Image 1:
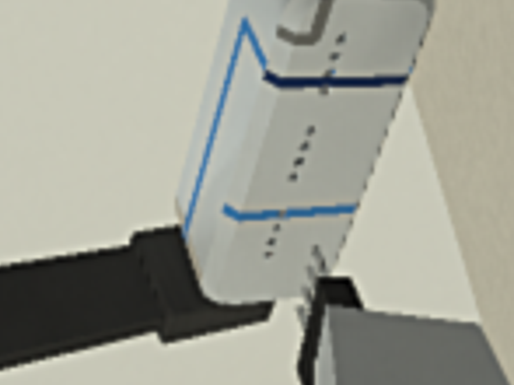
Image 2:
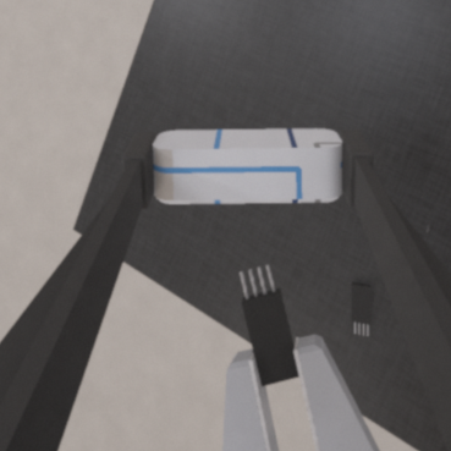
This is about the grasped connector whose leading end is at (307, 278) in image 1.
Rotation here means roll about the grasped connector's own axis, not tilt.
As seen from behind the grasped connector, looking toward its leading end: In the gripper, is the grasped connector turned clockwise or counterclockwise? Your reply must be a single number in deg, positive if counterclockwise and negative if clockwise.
-4
